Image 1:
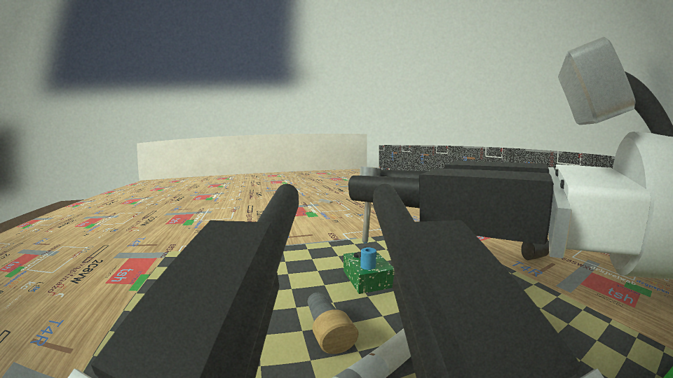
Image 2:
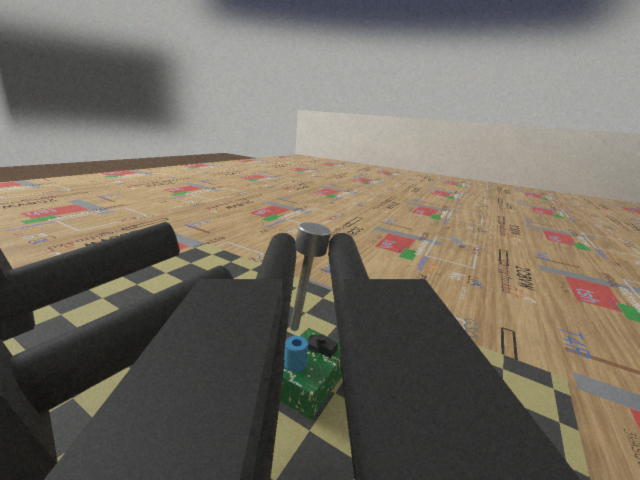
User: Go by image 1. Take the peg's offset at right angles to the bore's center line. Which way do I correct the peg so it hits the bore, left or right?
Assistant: right

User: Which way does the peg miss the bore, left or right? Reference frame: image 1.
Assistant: left

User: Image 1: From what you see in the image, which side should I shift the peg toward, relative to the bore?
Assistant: The right

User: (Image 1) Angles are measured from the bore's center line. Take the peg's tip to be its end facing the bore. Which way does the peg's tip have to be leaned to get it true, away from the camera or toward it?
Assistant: Away

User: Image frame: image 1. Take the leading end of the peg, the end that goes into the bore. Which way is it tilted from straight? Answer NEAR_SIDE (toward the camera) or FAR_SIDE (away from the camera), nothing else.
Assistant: NEAR_SIDE

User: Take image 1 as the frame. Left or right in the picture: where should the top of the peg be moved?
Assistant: Left

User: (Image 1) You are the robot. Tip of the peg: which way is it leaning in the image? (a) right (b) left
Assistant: b
